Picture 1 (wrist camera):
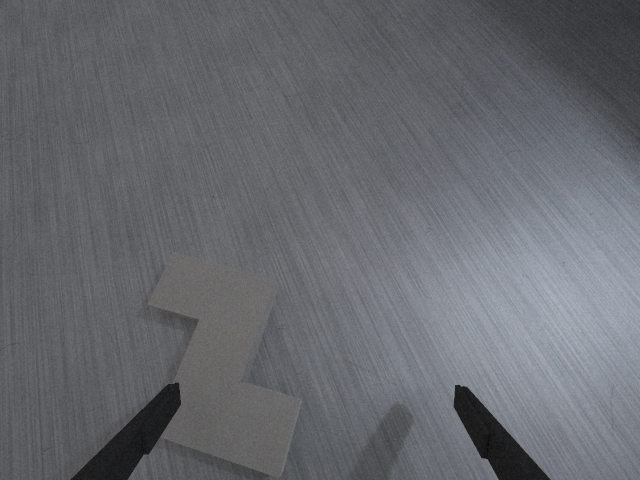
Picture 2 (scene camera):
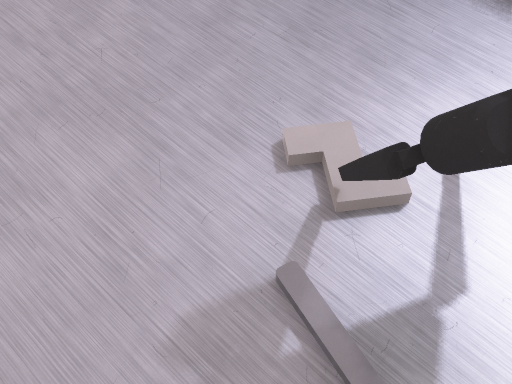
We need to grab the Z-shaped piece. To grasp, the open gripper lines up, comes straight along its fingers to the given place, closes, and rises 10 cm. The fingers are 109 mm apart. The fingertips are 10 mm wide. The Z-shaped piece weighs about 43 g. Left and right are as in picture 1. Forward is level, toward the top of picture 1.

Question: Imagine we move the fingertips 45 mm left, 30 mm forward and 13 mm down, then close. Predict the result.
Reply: It's held firmly, and lifts cleanly.
